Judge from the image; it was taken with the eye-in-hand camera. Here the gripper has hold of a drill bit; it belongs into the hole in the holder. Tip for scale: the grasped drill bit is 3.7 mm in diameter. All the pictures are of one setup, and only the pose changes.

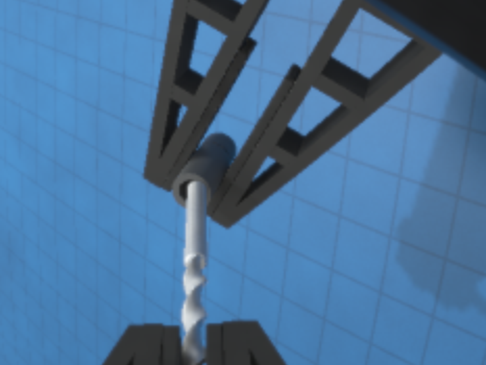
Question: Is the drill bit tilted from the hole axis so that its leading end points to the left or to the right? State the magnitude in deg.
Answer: Left, 15.2 deg

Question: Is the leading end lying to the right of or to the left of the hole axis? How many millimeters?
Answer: Right, 1.4 mm

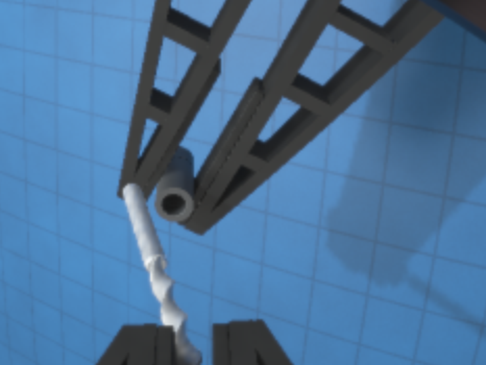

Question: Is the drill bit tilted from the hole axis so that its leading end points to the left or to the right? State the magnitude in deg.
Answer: Left, 13.0 deg

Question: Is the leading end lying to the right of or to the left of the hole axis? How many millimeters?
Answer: Left, 8.8 mm

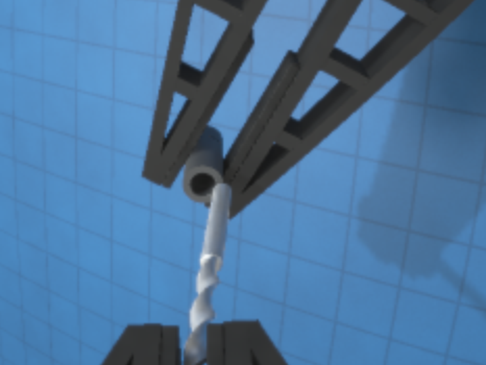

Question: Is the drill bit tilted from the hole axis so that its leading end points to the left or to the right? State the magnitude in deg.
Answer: Right, 3.8 deg

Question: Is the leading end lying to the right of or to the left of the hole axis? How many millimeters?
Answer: Right, 3.9 mm

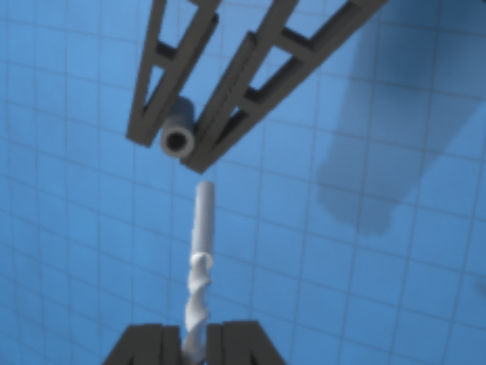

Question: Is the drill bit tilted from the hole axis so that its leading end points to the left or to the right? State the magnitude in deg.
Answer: Right, 2.0 deg

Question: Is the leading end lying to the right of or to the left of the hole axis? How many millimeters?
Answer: Right, 6.8 mm

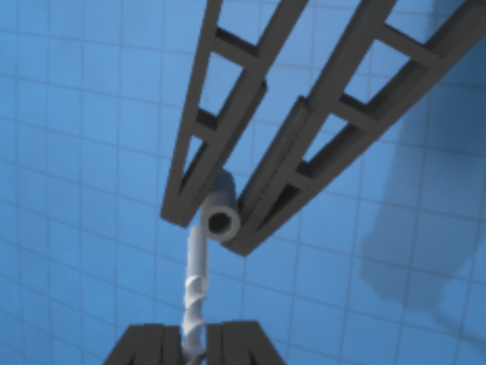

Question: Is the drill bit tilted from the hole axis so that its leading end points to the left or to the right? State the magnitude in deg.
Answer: Right, 0.1 deg

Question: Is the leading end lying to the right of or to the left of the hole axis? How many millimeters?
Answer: Left, 4.4 mm

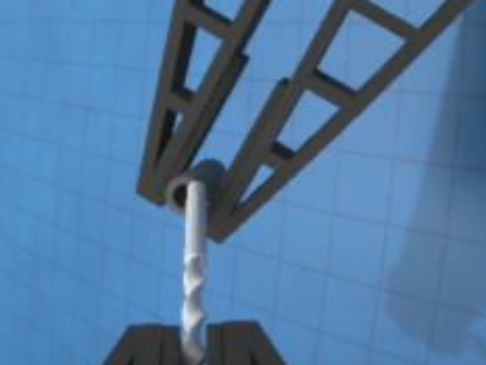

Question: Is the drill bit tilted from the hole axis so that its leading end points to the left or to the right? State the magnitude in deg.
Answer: Left, 13.0 deg

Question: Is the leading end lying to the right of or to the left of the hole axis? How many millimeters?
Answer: Right, 2.9 mm

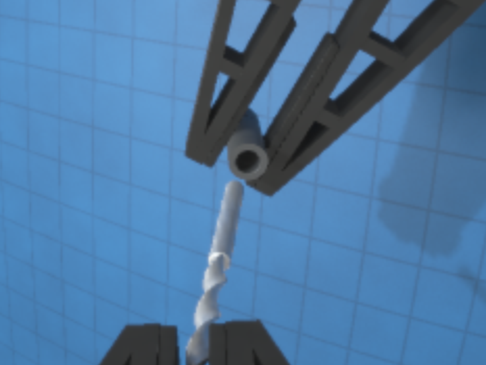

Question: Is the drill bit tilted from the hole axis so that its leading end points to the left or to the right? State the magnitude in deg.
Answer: Right, 7.6 deg

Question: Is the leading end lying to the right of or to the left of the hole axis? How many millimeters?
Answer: Left, 3.2 mm

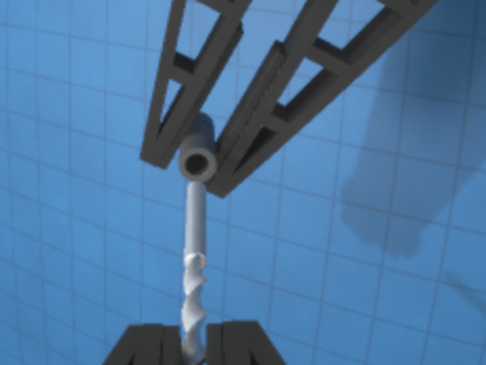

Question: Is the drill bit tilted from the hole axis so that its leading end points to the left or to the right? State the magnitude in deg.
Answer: 0.0 deg

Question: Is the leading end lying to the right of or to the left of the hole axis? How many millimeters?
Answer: 0.0 mm
